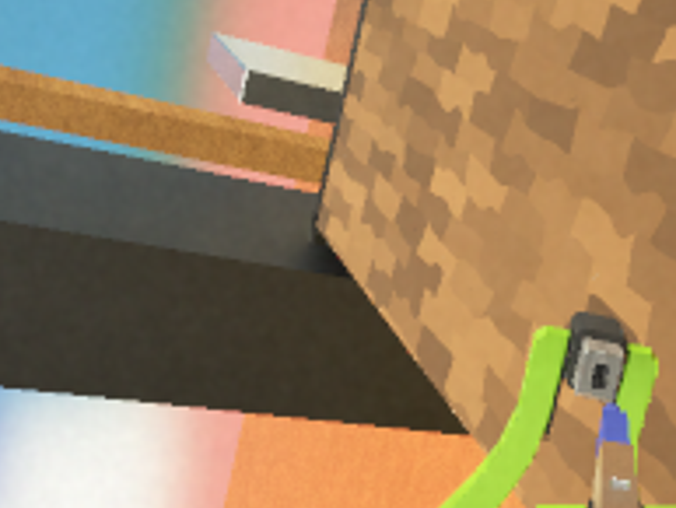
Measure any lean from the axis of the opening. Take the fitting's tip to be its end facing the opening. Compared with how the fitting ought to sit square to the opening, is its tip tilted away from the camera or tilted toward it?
Away from the camera
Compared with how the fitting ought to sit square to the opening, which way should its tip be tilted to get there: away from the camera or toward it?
Toward it
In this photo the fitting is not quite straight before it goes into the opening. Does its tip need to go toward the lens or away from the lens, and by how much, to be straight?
Toward the lens, 2°
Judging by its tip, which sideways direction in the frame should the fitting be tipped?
Left
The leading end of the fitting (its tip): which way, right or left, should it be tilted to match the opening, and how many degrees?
Left, 3°
